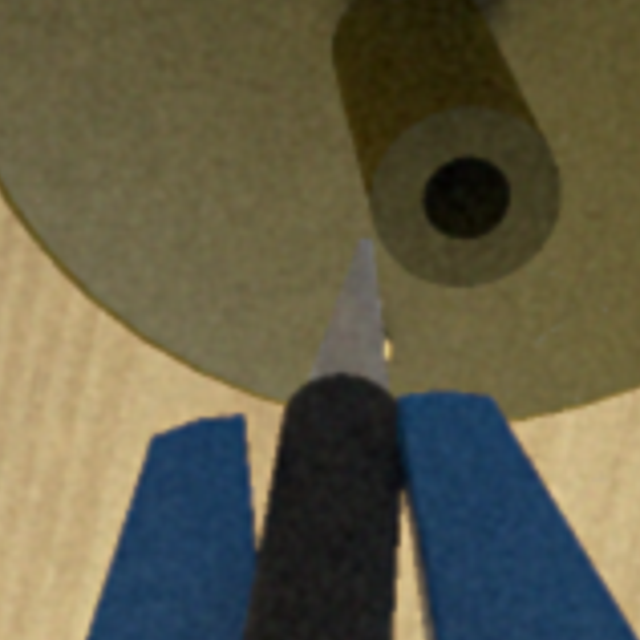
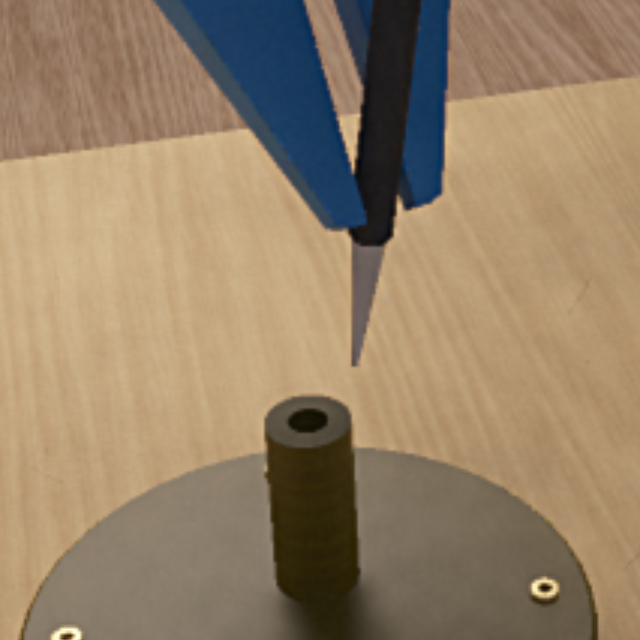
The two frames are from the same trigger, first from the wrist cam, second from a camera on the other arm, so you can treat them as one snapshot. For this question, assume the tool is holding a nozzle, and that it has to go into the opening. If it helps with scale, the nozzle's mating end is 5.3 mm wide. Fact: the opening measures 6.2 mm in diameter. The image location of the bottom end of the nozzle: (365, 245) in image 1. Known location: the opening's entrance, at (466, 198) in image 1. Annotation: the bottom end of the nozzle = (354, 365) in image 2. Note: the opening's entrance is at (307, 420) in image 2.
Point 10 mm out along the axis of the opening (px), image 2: (304, 366)
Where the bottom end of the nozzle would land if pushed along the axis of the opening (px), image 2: (357, 408)
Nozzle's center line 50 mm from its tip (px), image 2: (390, 62)
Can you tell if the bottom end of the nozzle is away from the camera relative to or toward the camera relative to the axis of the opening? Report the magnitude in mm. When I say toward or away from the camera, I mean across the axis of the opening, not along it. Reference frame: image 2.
Away, 2.2 mm
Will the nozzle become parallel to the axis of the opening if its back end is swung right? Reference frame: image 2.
No
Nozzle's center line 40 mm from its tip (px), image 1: (319, 633)
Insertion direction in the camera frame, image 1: [-0.11, -0.23, 0.97]
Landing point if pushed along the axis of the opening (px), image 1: (353, 195)
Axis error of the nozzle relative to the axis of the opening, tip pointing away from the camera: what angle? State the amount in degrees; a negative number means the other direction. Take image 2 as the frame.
-4
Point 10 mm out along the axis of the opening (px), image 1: (490, 262)
